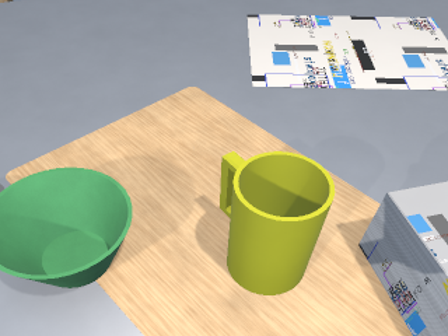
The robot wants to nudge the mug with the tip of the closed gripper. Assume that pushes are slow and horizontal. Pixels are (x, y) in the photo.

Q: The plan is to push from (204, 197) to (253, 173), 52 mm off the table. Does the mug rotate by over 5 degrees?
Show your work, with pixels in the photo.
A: In the photo, it goes mostly right.
The center of mass is at (267, 228). Projected to the push's height, it's at (269, 217).
The push's line passes above the center of mass.
Pushing right, above the center of mass, turns it clockwise.
Answer: Yes.
